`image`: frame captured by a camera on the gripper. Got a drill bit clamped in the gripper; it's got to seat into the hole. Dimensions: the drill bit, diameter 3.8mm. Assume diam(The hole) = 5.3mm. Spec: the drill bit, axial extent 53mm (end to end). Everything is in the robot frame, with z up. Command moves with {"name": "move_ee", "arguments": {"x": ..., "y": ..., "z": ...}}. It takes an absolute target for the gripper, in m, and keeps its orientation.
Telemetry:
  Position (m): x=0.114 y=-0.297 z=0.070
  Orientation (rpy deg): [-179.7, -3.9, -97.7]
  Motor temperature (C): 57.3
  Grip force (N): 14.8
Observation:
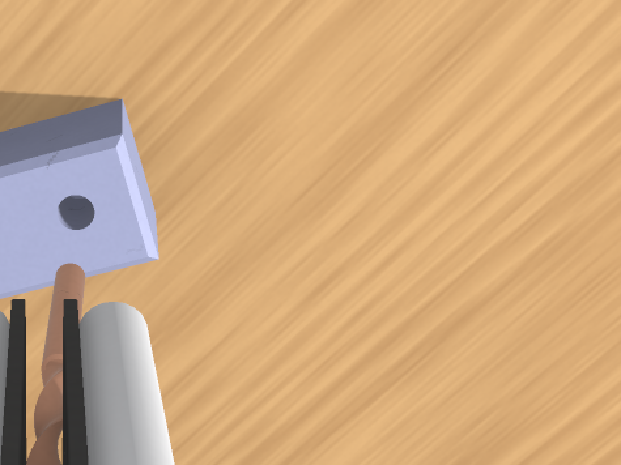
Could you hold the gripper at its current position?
{"name": "move_ee", "arguments": {"x": 0.114, "y": -0.297, "z": 0.070}}

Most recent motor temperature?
57.3 C
